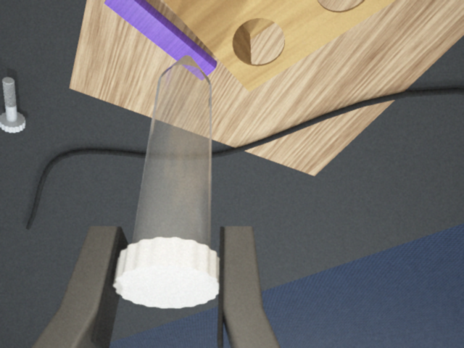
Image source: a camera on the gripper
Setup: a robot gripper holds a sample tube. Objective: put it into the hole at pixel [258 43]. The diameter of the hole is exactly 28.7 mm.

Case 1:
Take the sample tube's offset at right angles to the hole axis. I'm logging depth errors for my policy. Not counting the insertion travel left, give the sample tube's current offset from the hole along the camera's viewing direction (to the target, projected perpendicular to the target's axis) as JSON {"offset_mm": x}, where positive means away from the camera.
{"offset_mm": 7.8}

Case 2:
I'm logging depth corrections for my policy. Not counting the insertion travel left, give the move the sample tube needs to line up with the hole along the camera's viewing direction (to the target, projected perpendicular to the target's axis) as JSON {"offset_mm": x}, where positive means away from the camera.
{"offset_mm": -7.8}

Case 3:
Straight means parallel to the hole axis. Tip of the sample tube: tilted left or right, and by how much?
Left by 2°

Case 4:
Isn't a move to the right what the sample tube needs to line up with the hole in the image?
Yes
